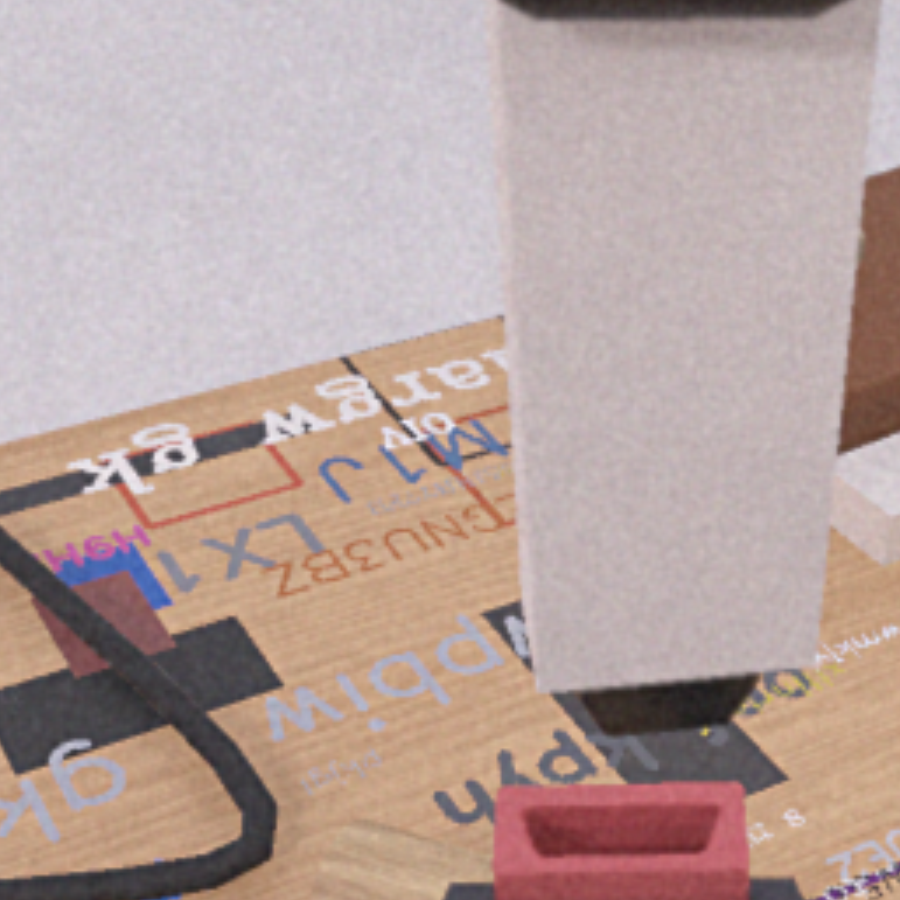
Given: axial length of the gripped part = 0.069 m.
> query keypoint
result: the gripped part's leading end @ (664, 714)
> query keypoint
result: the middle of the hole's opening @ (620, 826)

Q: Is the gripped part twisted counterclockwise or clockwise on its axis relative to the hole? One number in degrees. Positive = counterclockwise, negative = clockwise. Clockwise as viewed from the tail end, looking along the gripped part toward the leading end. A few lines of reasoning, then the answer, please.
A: Across its leading end, its midline runs from (591, 721) to (737, 707)
Matched to the hole, that would run from (590, 715) to (738, 713)
So it's rolled about 7° counterclockwise
Final answer: 7
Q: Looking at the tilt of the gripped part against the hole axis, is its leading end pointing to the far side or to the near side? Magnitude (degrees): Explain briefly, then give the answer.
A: Leading end at (664, 714)
30 mm back along its center line: (669, 354)
If it were straight, that would be at (667, 357)
The difference has a component of 2.7 px to the far side
At about 8.12 px/mm, that's 2.7 / 8.12 = 0.3 mm
Its tail end leans asin(0.3 / 30) = 1° that way, so its leading end points to the near side
Final answer: near side, 1°
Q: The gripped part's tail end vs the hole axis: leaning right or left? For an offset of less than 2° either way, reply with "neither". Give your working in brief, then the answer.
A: Leading end at (664, 714)
30 mm back along its center line: (669, 354)
If it were straight, that would be at (667, 357)
The difference has a component of 2.7 px right
At about 15.68 px/mm, that's 2.7 / 15.68 = 0.2 mm
Its tail end leans asin(0.2 / 30) = 0° that way
Final answer: neither
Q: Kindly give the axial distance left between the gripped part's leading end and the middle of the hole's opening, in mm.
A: 11.3 mm
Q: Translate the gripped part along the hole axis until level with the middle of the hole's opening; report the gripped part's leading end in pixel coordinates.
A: (663, 818)
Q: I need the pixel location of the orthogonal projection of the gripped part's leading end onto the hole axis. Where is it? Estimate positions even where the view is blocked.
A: (618, 722)
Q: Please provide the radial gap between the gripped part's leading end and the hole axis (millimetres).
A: 3.6 mm
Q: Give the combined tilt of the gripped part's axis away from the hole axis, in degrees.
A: 1°
